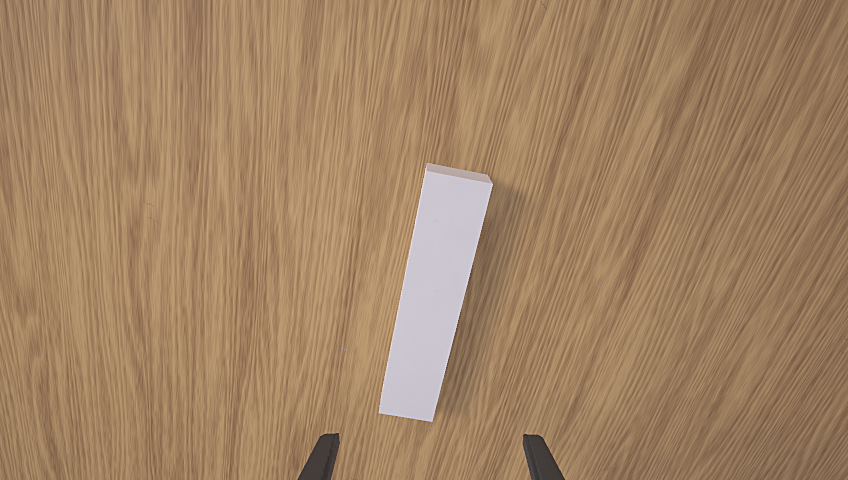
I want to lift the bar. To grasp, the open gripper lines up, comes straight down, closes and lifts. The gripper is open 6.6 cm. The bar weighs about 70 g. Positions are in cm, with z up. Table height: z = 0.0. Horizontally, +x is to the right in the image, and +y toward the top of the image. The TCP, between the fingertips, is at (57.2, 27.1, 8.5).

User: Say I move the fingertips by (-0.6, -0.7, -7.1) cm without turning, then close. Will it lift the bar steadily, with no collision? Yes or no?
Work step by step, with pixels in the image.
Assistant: Open fingertips: (354, 342) and (481, 342)
Their height above the table: 1.4 cm
Way in: clear.
The fingers overlap it by 0.5 cm from their tips.
Width at the pads: 3.0 cm
Once gripped, the pads press on it about 10° from head-on.
Weight: about 70 g
Center of mass: (429, 301), 2.2 cm horizontally from the middle of where it's gripped
The pads can hold that.
Answer: Yes

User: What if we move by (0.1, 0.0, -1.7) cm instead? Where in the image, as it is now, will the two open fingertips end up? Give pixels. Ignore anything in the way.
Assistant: (350, 404) and (516, 404)
